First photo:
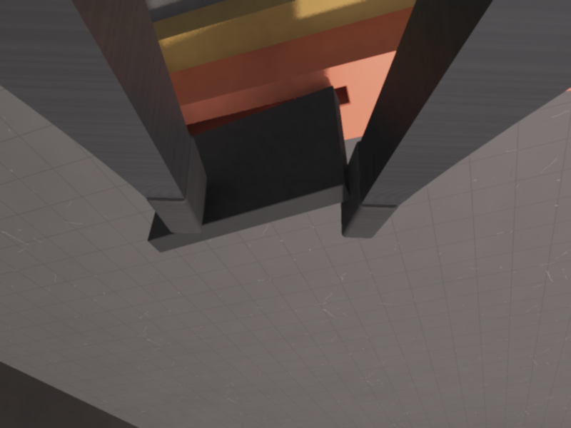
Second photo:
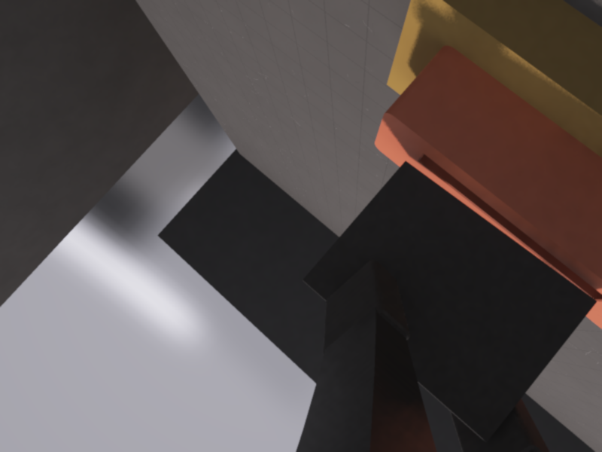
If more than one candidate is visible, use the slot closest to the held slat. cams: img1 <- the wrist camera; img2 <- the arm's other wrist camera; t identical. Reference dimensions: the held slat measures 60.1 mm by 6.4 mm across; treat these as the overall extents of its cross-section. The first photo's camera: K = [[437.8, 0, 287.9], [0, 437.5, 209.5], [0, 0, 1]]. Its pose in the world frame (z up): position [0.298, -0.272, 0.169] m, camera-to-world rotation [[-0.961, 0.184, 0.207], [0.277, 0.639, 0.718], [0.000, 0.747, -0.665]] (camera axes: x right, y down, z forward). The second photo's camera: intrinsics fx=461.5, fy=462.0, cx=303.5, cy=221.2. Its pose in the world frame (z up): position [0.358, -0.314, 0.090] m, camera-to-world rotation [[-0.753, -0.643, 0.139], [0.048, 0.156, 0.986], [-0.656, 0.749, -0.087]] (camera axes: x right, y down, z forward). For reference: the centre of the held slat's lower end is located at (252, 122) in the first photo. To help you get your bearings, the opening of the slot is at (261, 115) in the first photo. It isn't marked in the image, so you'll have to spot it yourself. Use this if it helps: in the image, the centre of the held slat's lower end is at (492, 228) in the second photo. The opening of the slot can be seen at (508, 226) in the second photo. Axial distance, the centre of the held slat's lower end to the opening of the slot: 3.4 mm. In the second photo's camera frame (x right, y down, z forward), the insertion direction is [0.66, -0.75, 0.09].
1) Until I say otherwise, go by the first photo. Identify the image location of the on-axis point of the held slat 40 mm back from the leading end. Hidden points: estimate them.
(245, 209)
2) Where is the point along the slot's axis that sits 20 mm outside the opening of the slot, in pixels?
(259, 153)
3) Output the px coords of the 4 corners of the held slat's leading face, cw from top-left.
(173, 142), (332, 84), (339, 100), (183, 154)
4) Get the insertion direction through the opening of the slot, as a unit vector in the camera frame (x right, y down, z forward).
[0.00, -0.75, 0.66]
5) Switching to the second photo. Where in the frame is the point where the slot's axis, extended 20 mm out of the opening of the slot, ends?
(462, 282)
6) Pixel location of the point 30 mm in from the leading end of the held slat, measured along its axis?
(422, 313)
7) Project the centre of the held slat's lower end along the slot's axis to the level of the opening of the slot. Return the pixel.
(500, 219)
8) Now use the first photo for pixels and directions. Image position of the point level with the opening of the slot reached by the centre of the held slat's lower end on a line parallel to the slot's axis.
(253, 116)
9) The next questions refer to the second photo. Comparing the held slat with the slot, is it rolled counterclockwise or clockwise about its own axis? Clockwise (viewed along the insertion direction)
counterclockwise
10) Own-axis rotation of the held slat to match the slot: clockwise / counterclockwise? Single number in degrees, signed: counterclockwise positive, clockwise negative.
-7.0
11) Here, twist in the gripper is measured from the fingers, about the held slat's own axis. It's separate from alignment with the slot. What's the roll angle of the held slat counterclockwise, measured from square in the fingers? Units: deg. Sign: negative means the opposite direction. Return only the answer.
25.7
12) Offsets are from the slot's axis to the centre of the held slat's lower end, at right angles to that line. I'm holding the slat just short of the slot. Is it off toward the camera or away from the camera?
It's off toward the camera.
